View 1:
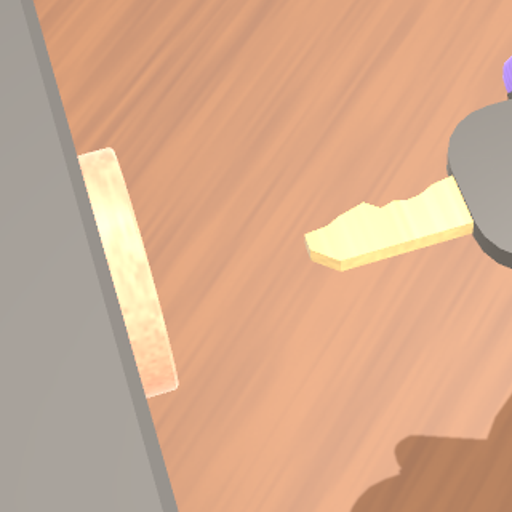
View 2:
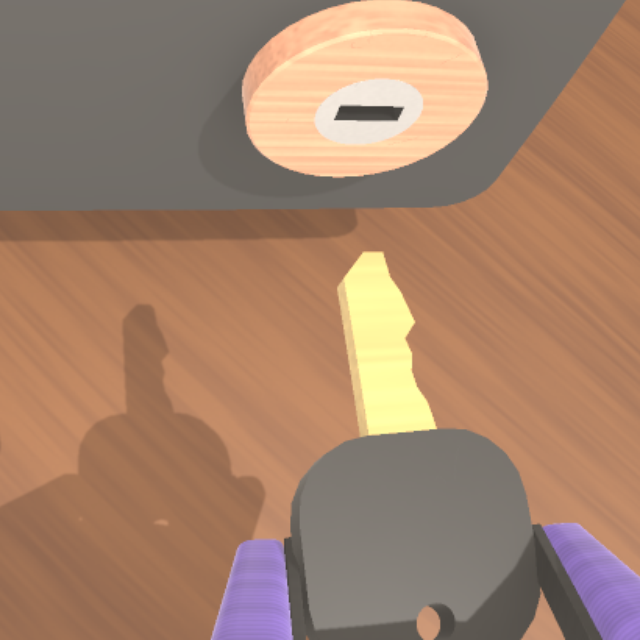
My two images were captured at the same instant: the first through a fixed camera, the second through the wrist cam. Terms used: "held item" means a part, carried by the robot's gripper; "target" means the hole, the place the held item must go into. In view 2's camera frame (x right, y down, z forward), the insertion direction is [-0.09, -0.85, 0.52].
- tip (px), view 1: (307, 247)
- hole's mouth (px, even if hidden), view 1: (145, 267)
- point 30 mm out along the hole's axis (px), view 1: (377, 200)
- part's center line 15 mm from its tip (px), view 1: (422, 214)
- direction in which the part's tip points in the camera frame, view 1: [-0.95, 0.26, -0.19]
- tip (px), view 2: (369, 257)
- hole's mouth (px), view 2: (369, 113)
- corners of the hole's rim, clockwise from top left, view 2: (340, 104), (404, 106), (396, 121), (333, 120)
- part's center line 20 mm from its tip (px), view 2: (400, 432)
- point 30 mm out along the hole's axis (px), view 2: (417, 342)
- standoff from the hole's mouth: 19.7 mm
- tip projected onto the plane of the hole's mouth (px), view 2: (340, 112)
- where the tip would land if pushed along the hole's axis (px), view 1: (152, 292)
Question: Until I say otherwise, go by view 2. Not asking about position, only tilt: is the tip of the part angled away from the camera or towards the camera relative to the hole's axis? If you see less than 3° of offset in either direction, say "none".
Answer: none
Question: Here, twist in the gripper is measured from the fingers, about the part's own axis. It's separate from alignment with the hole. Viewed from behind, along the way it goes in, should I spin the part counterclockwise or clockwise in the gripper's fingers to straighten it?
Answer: counterclockwise
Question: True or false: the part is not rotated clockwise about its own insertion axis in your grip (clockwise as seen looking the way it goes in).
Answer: False
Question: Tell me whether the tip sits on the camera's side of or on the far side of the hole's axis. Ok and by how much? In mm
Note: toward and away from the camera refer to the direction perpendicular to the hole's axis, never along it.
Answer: 1.4 mm to the camera's side
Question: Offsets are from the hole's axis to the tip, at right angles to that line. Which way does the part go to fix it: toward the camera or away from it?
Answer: Away from the camera, 1.4 mm.
